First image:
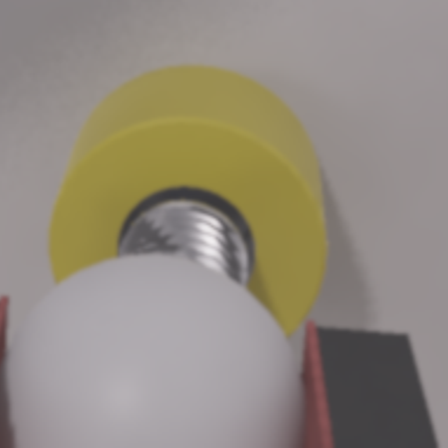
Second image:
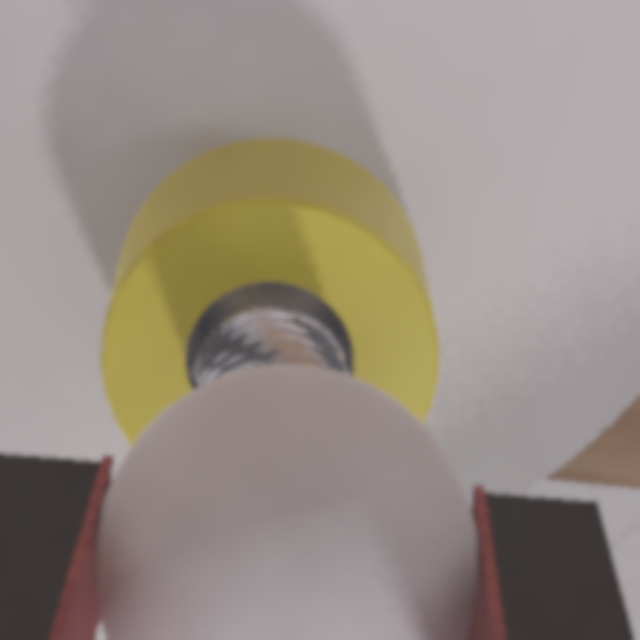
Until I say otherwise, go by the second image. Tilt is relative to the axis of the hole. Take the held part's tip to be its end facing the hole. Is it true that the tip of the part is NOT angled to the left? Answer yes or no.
no
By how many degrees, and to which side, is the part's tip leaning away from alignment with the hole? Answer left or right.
3 degrees, left
